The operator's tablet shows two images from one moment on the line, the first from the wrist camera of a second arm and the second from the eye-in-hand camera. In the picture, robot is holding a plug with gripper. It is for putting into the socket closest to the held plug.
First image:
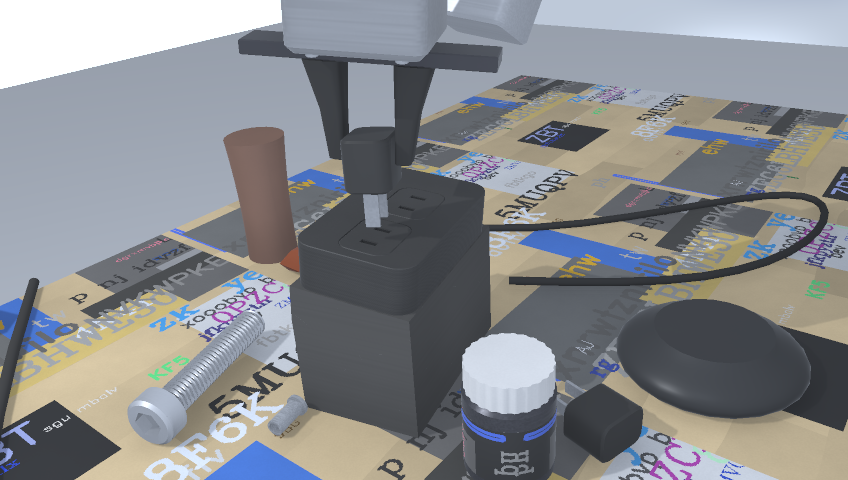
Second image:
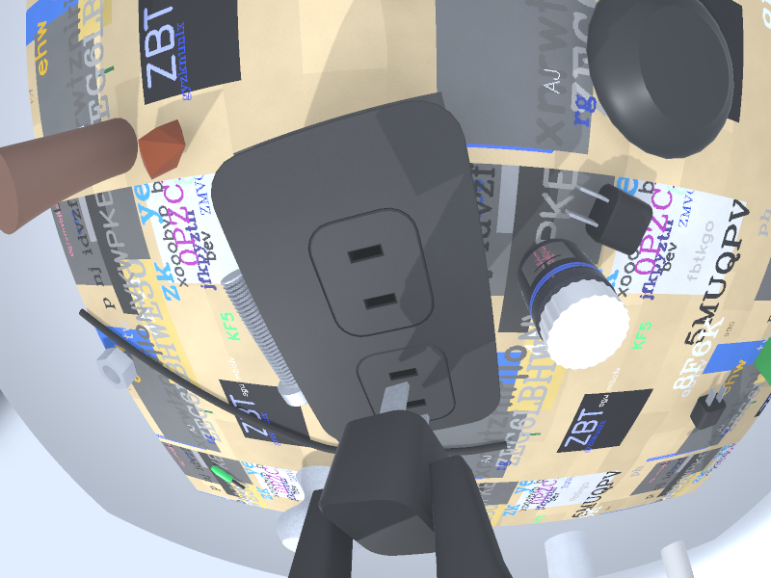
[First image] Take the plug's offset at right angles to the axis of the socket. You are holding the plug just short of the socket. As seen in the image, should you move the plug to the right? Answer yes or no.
No
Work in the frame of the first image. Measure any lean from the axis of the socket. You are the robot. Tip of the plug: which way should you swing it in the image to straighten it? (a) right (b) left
b
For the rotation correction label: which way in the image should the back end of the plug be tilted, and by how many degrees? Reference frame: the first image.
Right, 5°
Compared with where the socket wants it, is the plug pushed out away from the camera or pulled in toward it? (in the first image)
Pushed out
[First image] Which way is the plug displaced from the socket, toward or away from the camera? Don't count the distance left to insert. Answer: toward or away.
away
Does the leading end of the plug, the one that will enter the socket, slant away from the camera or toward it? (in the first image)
toward
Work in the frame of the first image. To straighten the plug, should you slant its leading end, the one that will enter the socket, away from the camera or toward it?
away
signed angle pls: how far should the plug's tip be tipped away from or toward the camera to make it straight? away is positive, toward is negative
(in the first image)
+8°
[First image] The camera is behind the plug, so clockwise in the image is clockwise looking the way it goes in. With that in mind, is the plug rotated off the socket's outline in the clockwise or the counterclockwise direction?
It's rotated off in the counterclockwise direction.
